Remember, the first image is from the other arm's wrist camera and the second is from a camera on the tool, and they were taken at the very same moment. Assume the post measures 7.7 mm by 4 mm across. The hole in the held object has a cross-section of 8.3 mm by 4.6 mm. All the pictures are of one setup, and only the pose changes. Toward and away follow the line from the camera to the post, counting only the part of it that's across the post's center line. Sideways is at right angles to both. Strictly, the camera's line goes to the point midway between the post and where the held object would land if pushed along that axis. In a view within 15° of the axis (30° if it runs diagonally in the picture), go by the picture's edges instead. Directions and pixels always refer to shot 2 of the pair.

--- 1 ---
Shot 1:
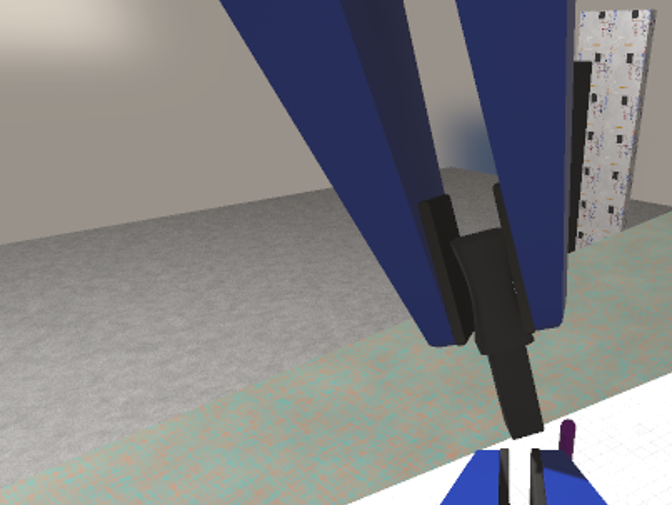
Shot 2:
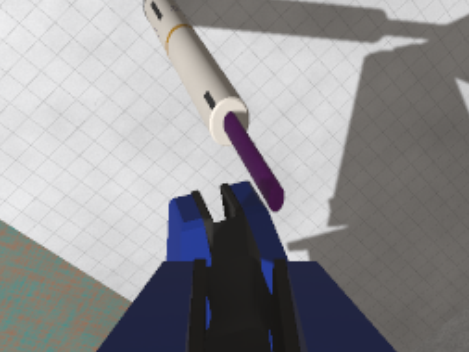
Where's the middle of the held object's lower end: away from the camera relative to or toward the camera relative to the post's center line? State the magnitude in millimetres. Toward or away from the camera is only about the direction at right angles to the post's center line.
Away, 2 mm
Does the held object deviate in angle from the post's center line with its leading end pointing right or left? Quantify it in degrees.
Right, 10.5°
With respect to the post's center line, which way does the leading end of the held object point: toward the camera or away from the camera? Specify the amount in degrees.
Away, 13.4°
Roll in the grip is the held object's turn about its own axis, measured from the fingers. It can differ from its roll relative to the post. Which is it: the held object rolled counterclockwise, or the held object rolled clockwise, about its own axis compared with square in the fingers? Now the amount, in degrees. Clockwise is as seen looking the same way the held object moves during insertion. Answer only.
Counterclockwise, 19.5°
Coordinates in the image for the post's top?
(276,199)
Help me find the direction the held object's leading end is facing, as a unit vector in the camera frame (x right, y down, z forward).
[0.00, -0.42, 0.91]
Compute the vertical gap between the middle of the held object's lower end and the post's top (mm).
4 mm

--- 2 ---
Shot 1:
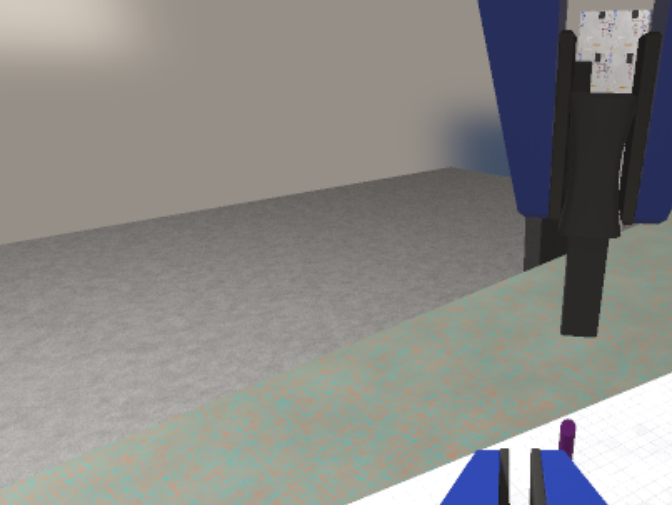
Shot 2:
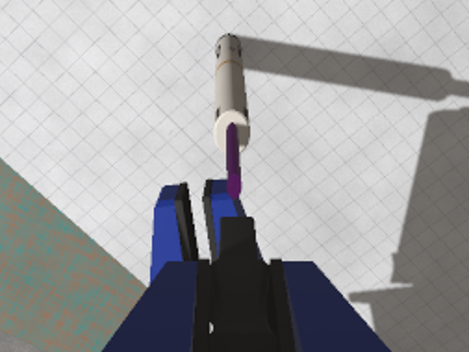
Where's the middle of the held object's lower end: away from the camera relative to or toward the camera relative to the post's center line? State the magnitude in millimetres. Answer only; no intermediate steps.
0 mm
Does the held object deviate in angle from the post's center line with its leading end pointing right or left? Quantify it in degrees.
0.0°
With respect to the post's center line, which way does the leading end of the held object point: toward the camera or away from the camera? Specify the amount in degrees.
0.0°
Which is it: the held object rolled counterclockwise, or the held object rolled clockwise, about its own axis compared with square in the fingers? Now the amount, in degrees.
0.0°
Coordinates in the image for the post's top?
(234,186)
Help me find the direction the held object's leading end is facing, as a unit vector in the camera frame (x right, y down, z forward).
[0.00, -0.42, 0.91]
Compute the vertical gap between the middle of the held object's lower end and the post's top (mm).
29 mm

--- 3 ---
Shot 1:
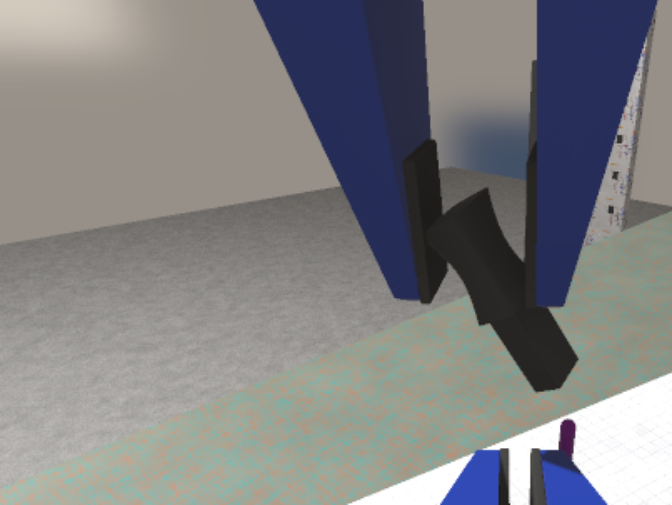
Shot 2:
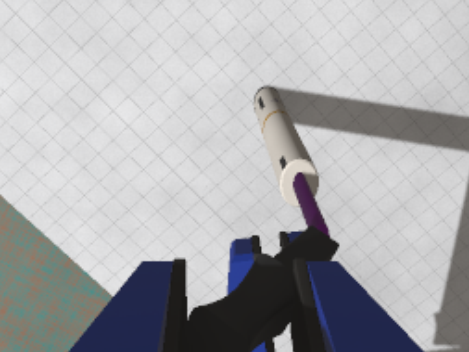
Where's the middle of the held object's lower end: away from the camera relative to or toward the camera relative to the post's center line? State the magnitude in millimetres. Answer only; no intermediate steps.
Toward, 4 mm
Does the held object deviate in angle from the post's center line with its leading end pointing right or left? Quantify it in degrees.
Right, 30.7°
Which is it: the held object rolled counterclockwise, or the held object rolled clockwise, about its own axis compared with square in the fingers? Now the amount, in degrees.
Clockwise, 23.8°
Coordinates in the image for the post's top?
(321,237)
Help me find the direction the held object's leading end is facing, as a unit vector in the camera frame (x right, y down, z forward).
[0.52, -0.30, 0.80]
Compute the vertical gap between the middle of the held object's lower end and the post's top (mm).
14 mm

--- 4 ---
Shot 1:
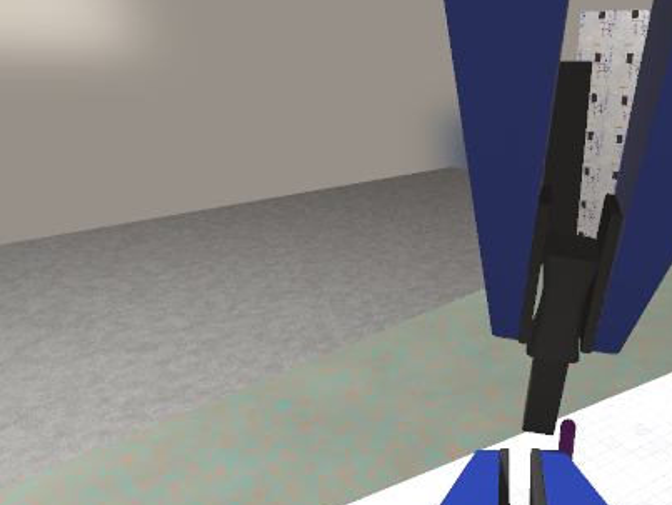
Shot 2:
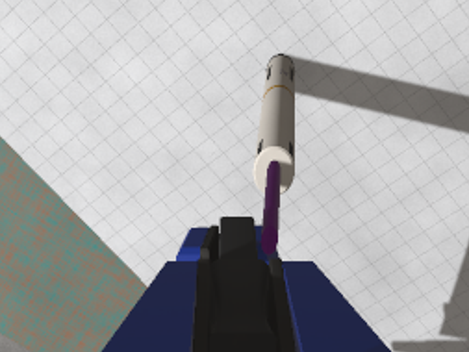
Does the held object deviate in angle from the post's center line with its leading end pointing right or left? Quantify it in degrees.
Left, 5.5°
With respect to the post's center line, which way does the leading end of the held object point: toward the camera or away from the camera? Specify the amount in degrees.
Toward, 0.2°
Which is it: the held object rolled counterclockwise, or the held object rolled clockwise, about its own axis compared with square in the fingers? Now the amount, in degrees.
0.0°
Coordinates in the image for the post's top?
(269,240)
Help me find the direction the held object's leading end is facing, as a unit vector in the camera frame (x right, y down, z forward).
[0.00, -0.42, 0.91]
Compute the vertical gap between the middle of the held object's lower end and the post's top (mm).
1 mm
